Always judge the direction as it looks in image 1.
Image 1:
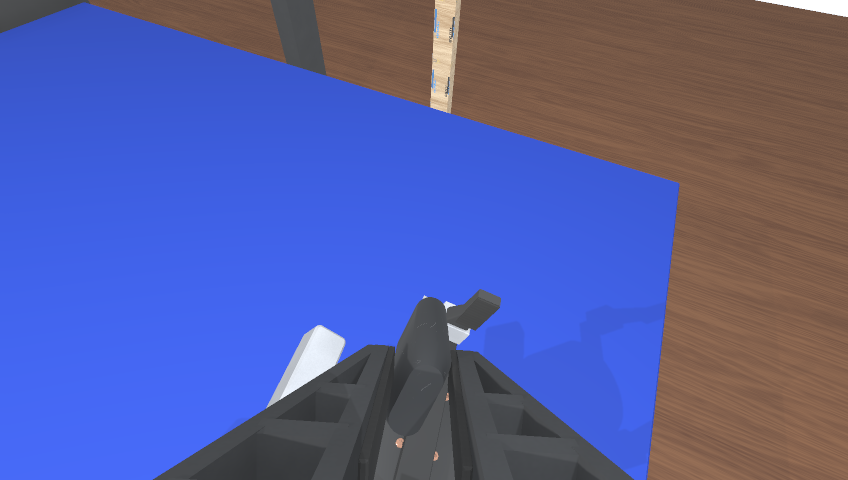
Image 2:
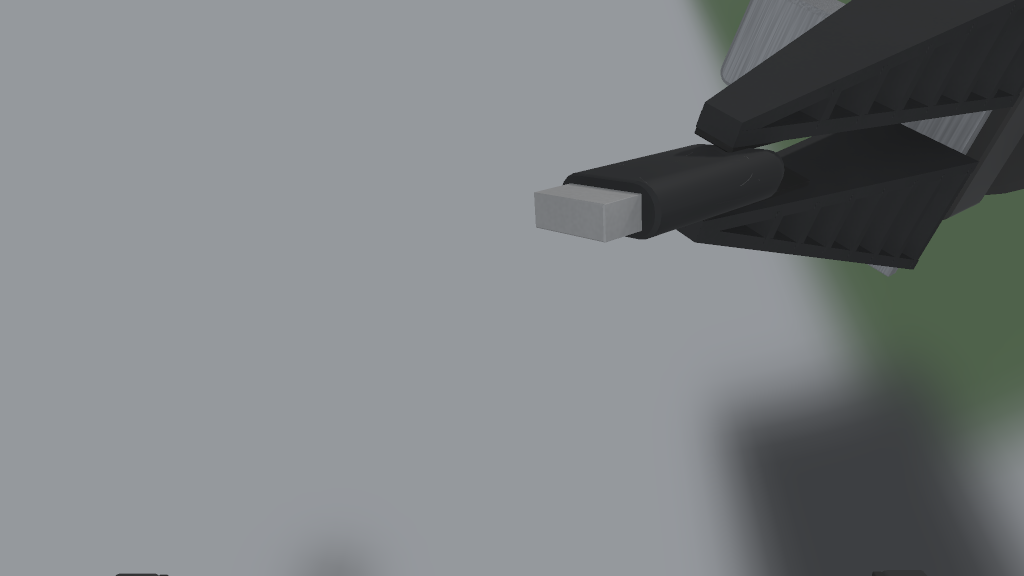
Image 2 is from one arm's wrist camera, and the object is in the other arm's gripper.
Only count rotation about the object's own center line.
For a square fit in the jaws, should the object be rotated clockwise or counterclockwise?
counterclockwise
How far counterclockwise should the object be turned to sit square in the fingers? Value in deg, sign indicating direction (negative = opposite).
22.7
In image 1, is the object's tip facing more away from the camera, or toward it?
away
